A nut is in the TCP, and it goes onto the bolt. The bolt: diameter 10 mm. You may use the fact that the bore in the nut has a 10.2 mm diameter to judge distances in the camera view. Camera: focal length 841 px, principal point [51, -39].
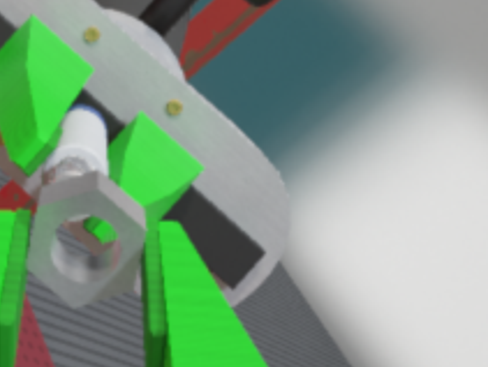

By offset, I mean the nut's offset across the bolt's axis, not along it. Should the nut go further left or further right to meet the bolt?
left
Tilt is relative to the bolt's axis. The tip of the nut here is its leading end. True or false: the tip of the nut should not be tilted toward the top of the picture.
True
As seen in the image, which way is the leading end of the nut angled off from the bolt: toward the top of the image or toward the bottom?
top
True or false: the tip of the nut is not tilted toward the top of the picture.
False
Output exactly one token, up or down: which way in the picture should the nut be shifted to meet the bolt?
down
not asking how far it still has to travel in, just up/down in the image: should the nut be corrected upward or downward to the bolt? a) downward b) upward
a
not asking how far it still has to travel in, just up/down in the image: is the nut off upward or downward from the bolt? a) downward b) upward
b
